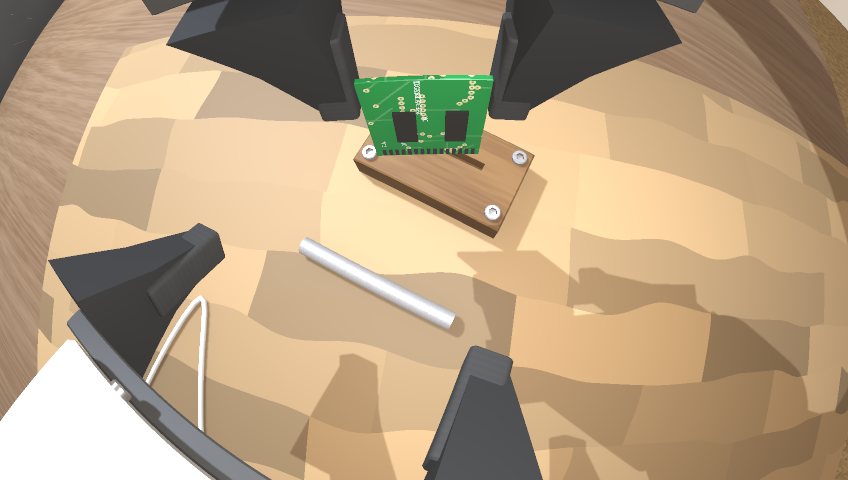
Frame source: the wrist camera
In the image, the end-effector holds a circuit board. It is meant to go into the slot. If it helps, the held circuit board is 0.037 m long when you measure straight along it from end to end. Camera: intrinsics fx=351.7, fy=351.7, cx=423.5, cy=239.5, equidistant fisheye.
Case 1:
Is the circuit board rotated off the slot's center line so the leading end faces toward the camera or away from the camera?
Toward
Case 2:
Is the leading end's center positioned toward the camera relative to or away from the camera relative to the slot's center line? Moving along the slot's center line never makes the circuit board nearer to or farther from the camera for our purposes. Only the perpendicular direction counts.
Toward
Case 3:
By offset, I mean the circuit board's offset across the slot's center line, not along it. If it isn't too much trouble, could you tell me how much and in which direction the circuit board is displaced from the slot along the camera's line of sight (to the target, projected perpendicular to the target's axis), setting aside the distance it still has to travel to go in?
16.1 mm toward the camera
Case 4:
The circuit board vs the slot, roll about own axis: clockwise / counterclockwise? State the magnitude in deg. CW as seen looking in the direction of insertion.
29° counterclockwise
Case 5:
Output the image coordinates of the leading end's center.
(427, 152)
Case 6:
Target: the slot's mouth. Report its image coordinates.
(446, 149)
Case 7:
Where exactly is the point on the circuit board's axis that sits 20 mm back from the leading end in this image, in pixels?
(425, 117)
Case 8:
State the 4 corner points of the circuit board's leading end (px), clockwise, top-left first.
(377, 151), (477, 150), (478, 154), (377, 156)
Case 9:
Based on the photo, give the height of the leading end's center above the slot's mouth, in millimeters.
30.2
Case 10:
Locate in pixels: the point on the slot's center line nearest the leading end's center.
(447, 110)
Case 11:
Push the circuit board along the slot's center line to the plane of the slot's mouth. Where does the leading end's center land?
(430, 185)
